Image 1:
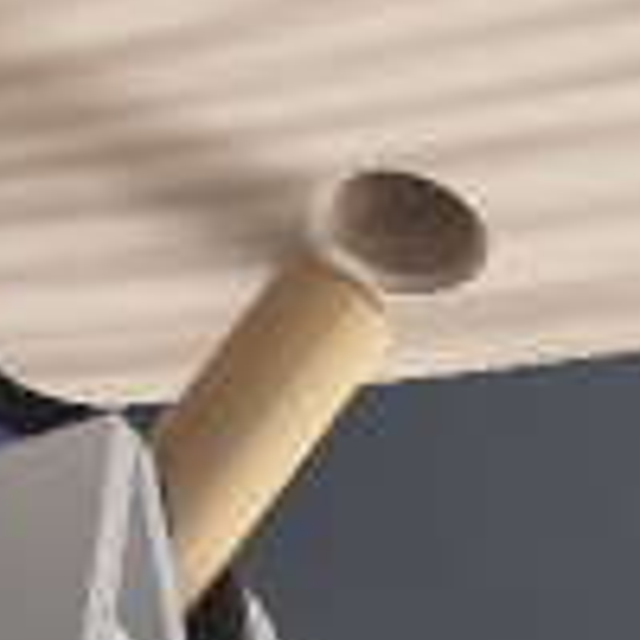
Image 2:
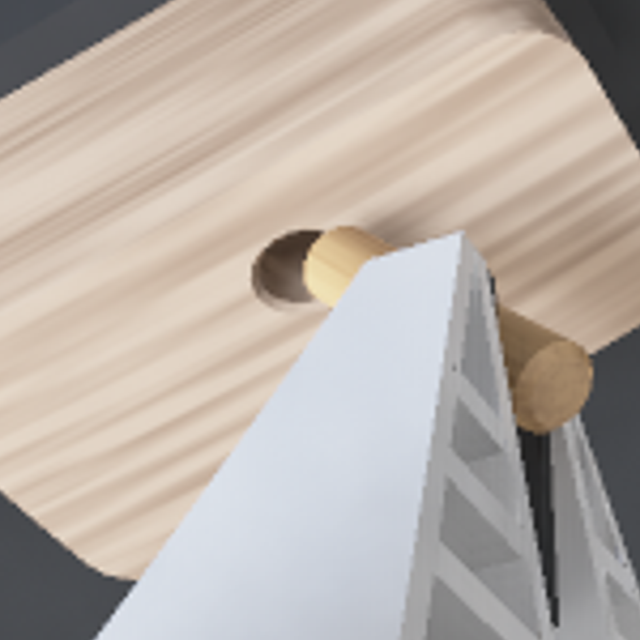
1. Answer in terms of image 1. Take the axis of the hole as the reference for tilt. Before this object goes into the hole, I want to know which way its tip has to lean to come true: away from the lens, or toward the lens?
Away from the lens

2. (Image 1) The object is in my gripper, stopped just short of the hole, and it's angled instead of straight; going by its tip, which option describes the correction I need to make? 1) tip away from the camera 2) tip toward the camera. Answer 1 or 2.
1

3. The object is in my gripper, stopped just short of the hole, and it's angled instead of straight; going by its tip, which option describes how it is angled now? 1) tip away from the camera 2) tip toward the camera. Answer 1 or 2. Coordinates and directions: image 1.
2

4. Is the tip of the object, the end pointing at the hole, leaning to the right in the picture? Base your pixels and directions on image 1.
Yes

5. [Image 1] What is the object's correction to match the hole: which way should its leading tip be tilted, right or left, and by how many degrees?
Left, 19 degrees

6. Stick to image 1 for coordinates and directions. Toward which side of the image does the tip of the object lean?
Right

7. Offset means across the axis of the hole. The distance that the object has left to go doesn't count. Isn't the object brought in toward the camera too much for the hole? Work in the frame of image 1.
No

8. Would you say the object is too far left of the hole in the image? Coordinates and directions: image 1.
Yes

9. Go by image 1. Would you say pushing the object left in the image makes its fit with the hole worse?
Yes

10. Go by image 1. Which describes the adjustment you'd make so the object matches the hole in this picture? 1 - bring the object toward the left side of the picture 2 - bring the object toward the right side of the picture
2
